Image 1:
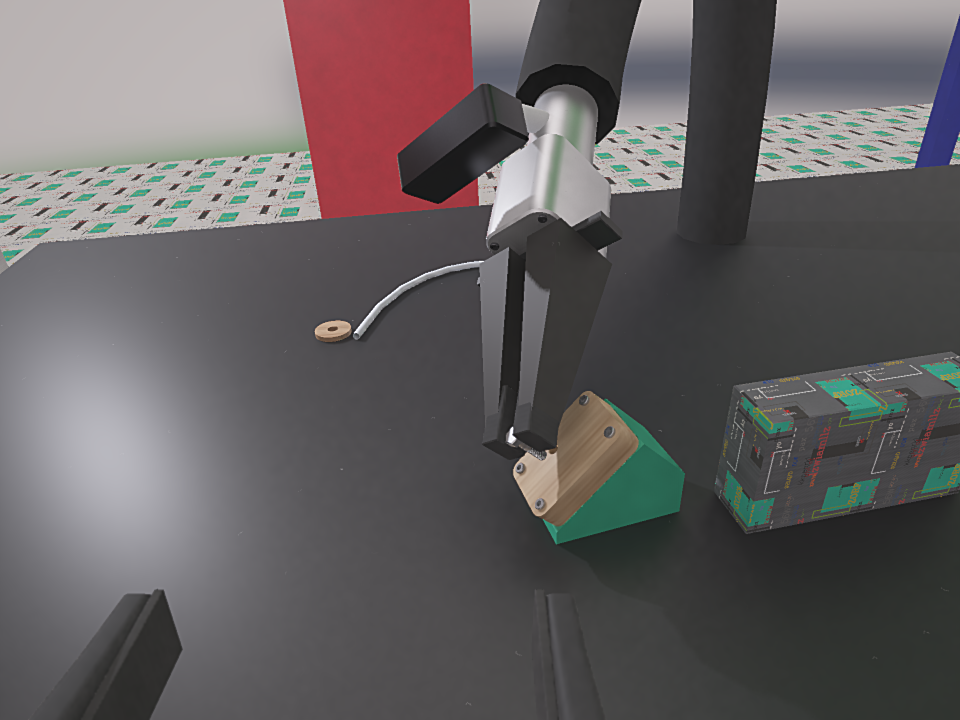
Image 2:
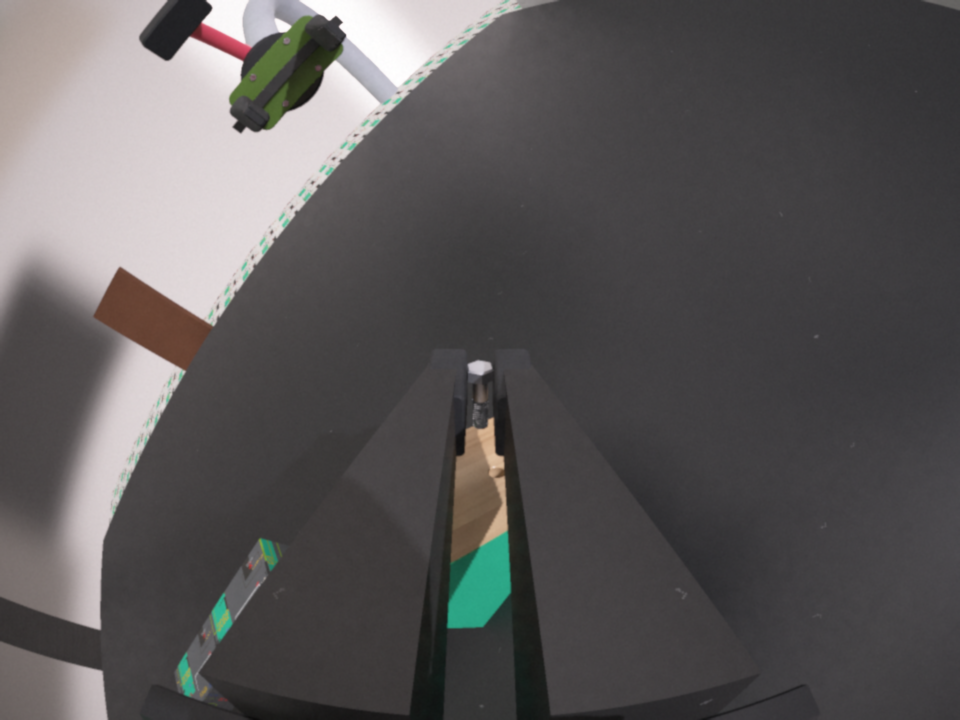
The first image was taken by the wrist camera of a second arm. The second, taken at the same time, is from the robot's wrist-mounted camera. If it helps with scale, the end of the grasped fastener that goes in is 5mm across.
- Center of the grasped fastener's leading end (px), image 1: (543, 456)
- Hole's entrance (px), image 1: (553, 448)
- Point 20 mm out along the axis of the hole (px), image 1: (525, 431)
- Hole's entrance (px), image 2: (497, 471)
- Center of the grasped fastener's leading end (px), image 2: (480, 425)
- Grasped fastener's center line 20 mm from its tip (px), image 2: (480, 371)
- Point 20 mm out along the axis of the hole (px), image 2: (498, 420)
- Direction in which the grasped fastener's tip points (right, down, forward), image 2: [0.01, 0.89, 0.46]
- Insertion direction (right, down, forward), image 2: [0.00, 0.90, 0.43]
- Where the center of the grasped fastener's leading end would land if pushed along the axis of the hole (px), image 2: (480, 453)
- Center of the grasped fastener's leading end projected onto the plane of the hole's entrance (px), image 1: (559, 465)
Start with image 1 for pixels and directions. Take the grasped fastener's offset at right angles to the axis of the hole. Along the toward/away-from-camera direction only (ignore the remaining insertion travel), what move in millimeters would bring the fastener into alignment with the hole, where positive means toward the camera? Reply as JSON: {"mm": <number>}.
{"mm": -10}
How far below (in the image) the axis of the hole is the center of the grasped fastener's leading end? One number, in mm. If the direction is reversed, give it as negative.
+5
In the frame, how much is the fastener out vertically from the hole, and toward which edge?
5 mm, toward the bottom edge
